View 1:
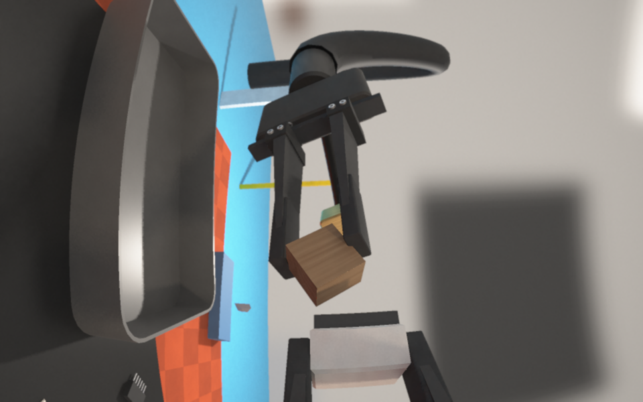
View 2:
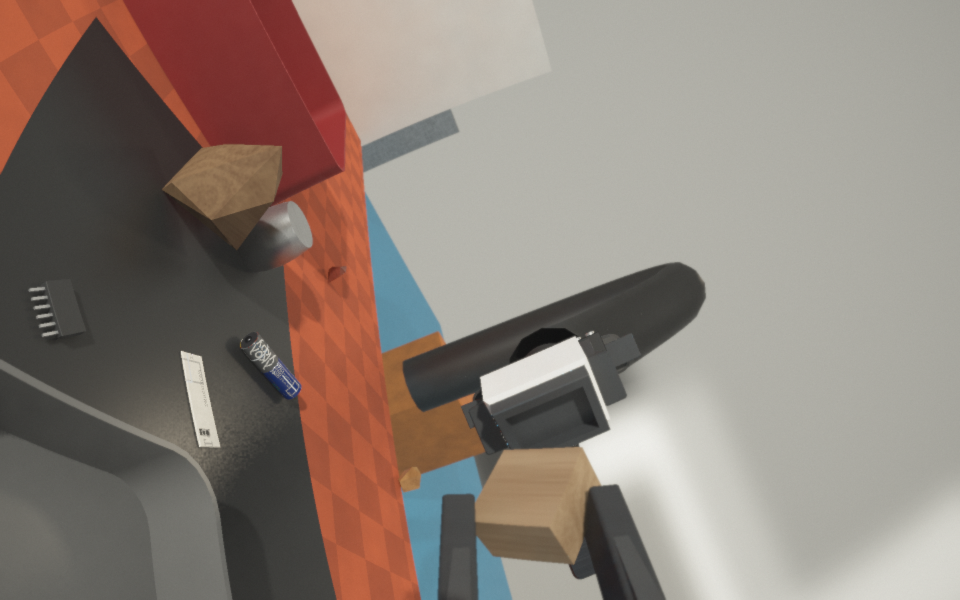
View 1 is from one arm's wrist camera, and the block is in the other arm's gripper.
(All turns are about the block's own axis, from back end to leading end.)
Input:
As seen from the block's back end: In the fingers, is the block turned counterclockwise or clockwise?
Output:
Counterclockwise

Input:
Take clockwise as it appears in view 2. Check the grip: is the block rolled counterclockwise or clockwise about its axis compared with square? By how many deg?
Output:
Counterclockwise, 29°

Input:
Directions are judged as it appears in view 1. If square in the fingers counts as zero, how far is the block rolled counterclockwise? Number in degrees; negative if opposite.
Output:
-29

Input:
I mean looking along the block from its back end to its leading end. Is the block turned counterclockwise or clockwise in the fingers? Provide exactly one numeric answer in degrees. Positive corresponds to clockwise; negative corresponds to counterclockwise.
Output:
-29
